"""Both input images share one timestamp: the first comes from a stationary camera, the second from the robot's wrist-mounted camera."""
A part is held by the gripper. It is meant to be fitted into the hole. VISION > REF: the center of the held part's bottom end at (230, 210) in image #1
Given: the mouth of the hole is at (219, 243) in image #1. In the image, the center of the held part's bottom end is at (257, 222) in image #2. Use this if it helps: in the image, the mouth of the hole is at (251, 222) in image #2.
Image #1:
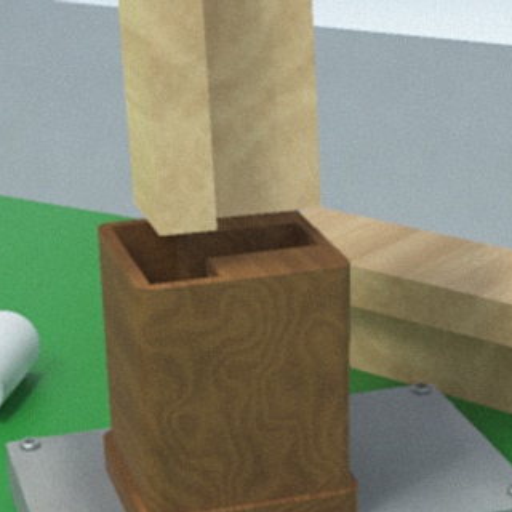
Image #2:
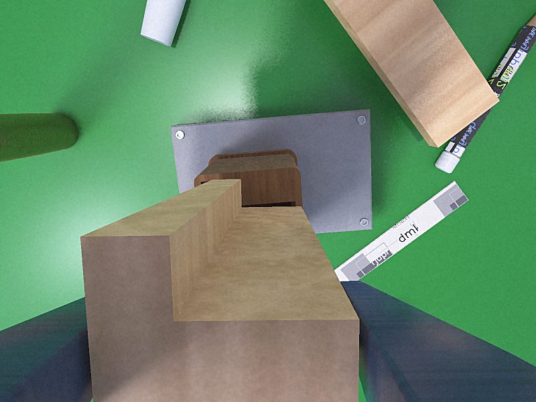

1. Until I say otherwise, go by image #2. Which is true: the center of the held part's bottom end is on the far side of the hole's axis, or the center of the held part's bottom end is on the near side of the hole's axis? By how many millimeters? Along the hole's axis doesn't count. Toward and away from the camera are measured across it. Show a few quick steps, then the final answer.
Image #2: tip at (257, 222), hole at (251, 222)
Image #1: tip at (230, 210), hole at (219, 243)
Let g be the gap along the axis, d the offset away from image #2's camera, and s the offset to the right in image #2
s ≈ 2.8 mm
In image #2 it looks -0.6 mm out along the axis: 0.29 g + 0.96 d - 0.03 s = -0.6
In image #1 it looks 7.3 mm out along the axis: 0.95 g - 0.32 d + 0.01 s = 7.3
Solving: g = 6.8 mm, d = -2.6 mm
Answer: 2.6 mm to the near side

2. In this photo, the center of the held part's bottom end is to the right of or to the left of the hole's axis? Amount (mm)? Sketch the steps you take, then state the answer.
Tip at (257, 222), hole at (251, 222)
Gap along the axis ≈ 6.8 mm
Pushed straight in, it lands at (258, 218)
Its miss has a component of 6.3 px right
Scale that way ≈ 2.23 px/mm
Offset = 6.3 / 2.23 = 2.8 mm
Answer: 2.8 mm right

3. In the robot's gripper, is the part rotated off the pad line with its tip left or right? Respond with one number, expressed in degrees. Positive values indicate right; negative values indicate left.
0

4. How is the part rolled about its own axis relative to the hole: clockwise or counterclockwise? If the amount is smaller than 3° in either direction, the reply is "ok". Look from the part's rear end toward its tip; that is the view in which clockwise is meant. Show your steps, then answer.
Across its tip, its midline runs from (214, 223) to (301, 221)
Matched to the hole, that would run from (214, 225) to (301, 219)
So it's rolled about 4° clockwise
Answer: clockwise

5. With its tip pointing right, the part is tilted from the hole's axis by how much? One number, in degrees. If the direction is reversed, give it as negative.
1

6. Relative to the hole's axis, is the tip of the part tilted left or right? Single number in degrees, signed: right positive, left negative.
1

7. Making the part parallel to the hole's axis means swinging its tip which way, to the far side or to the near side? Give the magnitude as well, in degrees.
6° to the near side
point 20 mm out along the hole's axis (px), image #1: (216, 155)
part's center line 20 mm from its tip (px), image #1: (225, 118)
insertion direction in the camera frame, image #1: [0.03, 0.90, 0.44]
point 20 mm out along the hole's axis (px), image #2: (248, 237)
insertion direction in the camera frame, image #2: [0.01, -0.23, 0.97]
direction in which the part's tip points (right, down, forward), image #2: [0.02, -0.12, 0.99]
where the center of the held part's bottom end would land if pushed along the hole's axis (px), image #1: (231, 239)
